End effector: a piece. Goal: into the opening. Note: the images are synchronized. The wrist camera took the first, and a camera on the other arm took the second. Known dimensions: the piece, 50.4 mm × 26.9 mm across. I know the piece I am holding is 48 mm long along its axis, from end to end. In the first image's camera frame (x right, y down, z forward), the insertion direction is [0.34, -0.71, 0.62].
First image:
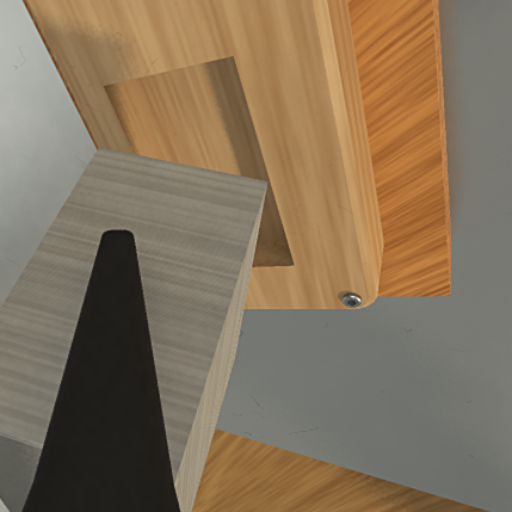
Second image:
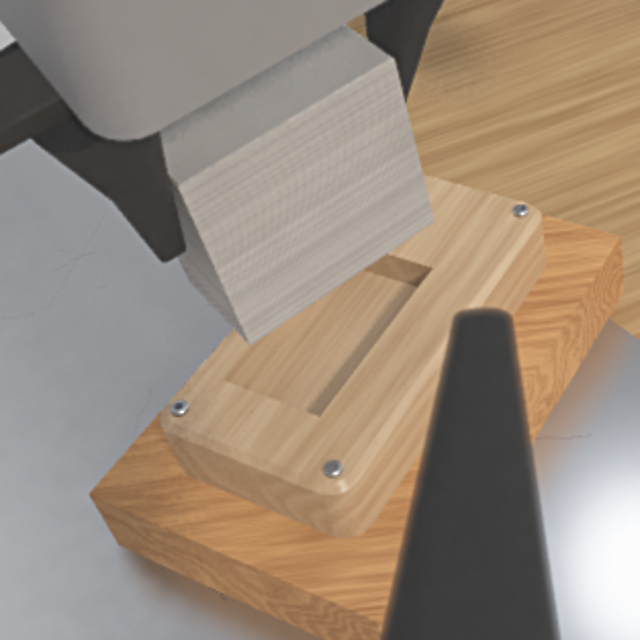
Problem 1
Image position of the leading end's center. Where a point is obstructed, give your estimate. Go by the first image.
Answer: (178,267)
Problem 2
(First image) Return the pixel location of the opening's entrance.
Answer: (205,182)
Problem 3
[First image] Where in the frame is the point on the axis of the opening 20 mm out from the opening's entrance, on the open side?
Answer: (177,244)
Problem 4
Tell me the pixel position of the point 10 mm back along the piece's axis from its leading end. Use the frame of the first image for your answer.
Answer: (162,308)
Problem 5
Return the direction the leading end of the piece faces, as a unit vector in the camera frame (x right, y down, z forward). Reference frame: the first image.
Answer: [0.32, -0.75, 0.58]
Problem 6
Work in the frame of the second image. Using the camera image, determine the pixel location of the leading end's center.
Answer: (313,252)
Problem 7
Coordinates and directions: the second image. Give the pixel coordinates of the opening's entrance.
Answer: (331,322)
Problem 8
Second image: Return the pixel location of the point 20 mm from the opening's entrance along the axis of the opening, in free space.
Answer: (314,264)
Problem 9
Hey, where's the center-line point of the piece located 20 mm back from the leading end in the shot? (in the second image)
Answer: (290,189)
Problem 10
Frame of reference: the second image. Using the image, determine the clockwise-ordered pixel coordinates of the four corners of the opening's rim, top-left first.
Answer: (341,239), (433,267), (319,416), (222,380)
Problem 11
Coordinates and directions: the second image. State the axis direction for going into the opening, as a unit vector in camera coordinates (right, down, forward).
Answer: [0.08, 0.71, 0.70]
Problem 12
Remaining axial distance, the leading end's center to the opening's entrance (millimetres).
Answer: 25.5 mm
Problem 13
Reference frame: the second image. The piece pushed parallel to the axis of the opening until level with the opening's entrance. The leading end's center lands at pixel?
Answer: (335,327)
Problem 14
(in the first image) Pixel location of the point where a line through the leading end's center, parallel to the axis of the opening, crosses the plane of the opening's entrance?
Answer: (214,185)
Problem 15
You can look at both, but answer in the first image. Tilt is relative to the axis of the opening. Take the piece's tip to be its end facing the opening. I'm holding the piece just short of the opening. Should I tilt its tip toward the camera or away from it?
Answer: Away from the camera.
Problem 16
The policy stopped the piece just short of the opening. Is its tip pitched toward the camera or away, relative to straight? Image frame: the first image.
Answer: Its tip is pitched toward the camera.
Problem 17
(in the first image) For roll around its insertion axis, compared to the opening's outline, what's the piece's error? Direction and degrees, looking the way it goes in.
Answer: Clockwise 23°
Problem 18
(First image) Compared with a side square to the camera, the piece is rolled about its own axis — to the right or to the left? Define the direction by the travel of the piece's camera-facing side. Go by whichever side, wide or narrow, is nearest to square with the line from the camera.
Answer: left
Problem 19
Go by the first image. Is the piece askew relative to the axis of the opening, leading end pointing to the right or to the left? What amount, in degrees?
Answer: 2 degrees left
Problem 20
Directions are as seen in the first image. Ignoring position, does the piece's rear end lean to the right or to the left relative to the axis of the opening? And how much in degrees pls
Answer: 2 degrees right
